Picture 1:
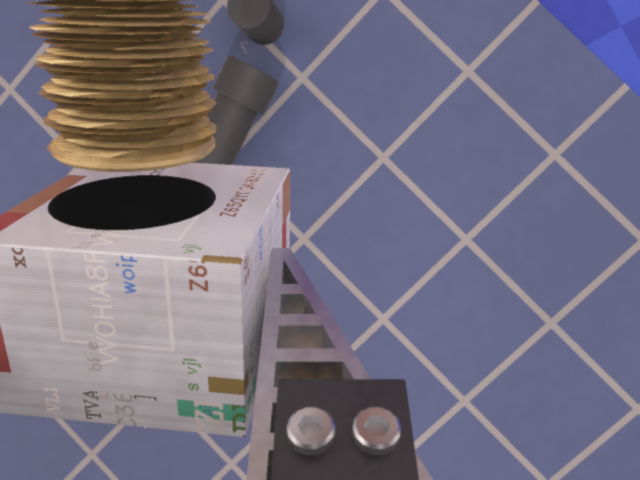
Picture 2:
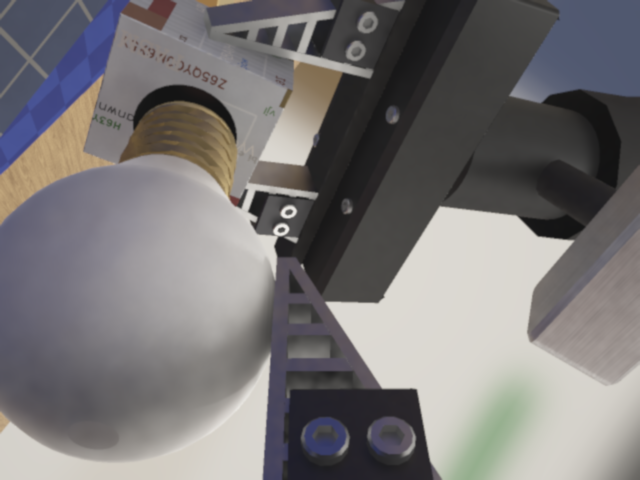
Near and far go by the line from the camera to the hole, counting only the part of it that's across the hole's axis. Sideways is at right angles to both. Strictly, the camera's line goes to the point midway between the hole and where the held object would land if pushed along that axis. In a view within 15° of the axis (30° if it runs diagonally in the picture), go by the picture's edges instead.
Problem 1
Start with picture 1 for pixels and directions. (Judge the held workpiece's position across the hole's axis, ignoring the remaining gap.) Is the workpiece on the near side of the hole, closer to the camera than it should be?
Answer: Yes
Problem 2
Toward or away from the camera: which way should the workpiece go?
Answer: Away from the camera
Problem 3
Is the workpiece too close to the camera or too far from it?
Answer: Too close
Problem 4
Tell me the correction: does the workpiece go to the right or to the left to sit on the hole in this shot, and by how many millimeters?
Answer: To the left, 1 millimeter
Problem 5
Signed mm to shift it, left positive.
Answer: 1 mm
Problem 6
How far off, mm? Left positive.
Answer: -1 mm
